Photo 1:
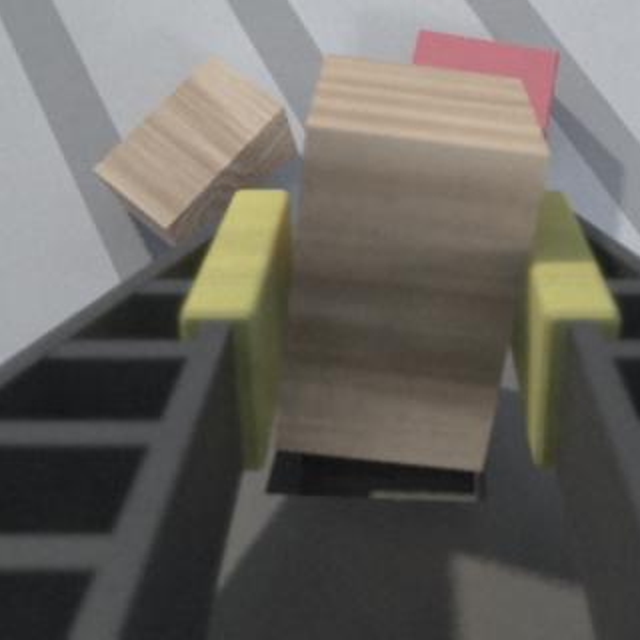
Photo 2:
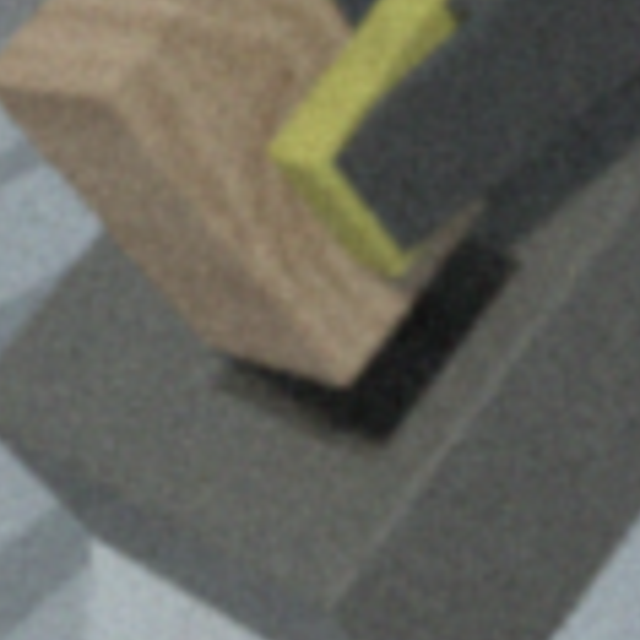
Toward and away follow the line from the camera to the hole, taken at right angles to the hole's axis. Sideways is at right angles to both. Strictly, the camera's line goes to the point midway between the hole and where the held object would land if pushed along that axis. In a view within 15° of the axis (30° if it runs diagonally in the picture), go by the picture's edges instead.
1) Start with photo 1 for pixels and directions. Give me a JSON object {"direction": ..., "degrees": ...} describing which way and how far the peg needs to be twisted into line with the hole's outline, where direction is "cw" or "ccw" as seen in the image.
{"direction": "cw", "degrees": 3}

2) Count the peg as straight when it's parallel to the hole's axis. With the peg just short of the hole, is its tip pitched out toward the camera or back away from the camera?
Back away from the camera

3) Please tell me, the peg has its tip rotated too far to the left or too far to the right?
Too far to the left.

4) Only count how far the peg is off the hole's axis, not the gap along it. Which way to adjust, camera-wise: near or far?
Far.

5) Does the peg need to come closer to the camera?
No.

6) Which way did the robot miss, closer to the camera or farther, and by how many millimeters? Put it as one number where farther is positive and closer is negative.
-1.5 mm
